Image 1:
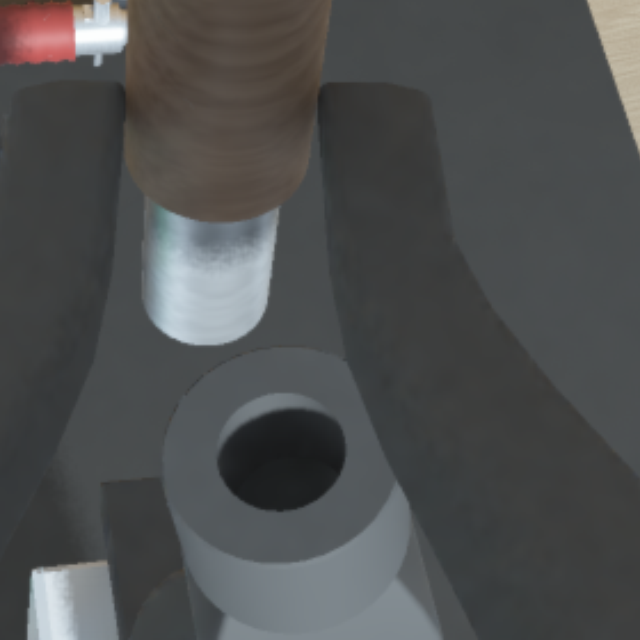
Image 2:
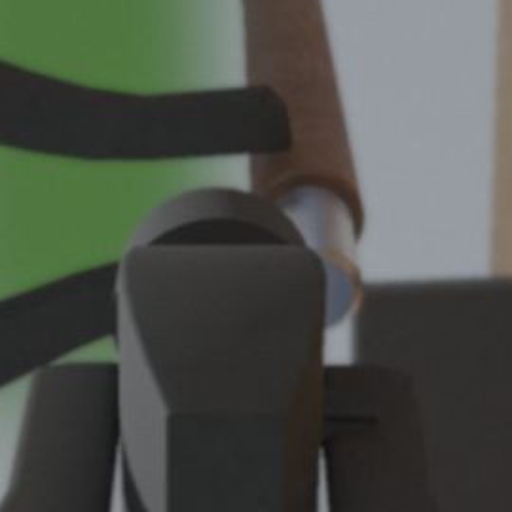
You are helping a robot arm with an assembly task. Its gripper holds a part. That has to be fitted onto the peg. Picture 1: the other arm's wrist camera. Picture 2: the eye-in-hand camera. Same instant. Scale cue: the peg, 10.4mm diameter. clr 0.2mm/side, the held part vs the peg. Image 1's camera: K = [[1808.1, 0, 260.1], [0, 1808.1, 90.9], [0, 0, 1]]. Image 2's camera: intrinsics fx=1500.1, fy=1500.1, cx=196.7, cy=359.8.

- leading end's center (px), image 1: [281, 450]
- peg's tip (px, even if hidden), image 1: [204, 299]
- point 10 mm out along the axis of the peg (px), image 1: [198, 364]
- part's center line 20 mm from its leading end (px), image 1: [301, 552]
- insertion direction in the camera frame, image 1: [0.07, -0.66, -0.75]
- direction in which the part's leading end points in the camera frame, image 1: [-0.10, -0.62, -0.78]
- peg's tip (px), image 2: [316, 294]
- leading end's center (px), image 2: [216, 282]
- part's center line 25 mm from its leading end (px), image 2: [219, 361]
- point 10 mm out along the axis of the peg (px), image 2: [321, 337]
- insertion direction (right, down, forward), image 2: [0.02, -0.49, 0.87]
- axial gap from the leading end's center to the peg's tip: 7.2 mm
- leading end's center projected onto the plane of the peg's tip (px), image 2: [216, 252]
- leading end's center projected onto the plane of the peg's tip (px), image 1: [288, 405]
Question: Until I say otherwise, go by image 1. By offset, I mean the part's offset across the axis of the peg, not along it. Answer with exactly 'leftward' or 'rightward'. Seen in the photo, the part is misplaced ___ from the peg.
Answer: rightward
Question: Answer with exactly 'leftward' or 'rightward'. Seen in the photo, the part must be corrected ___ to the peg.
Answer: leftward
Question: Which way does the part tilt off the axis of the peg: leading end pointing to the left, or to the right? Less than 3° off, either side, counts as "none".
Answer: left
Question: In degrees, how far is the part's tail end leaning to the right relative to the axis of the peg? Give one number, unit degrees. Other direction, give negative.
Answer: 10
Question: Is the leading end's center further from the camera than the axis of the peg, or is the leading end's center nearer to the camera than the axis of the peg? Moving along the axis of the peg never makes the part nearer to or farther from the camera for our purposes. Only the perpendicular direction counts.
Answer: nearer
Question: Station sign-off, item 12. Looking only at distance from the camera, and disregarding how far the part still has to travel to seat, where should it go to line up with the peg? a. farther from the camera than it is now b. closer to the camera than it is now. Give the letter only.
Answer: a
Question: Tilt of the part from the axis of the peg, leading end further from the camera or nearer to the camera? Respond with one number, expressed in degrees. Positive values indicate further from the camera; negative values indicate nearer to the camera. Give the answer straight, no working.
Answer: -4
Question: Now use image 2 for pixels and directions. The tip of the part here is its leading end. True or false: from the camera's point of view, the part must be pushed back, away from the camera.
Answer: True
